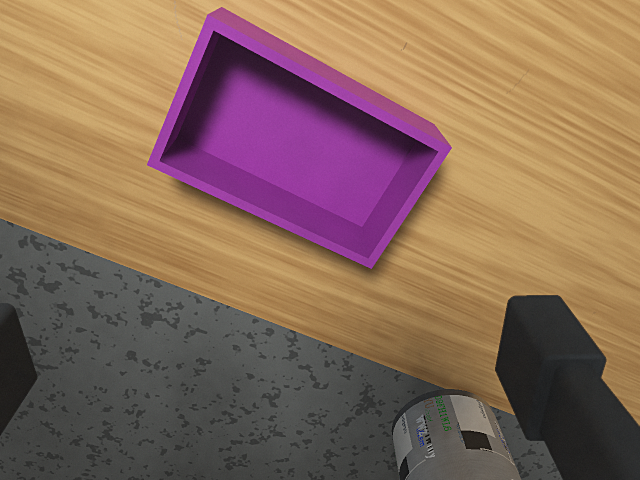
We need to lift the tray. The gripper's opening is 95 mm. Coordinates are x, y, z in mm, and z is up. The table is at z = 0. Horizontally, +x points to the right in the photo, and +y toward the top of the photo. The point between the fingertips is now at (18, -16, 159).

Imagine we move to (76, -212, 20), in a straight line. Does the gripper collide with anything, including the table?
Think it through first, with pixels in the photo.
Path of the gripper's tip: (265, 338) to (393, 454)
Height above the table: 159 mm to 20 mm
After 194 mm, a finger hits the can at (475, 456).
Answer: Yes
